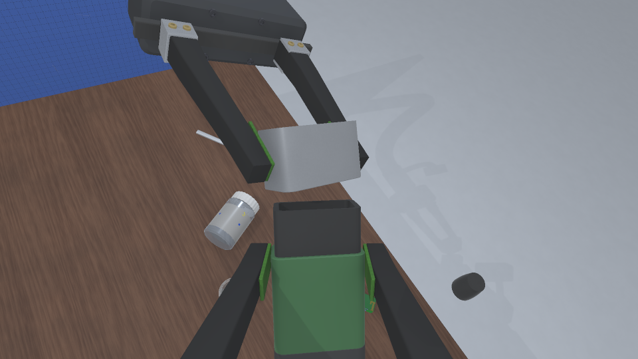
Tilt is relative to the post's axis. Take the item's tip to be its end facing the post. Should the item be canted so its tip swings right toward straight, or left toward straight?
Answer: Left
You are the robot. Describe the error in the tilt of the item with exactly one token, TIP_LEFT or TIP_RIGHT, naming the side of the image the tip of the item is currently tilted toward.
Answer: TIP_RIGHT
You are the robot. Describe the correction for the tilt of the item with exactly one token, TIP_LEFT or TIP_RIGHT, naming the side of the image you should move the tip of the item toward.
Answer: TIP_LEFT
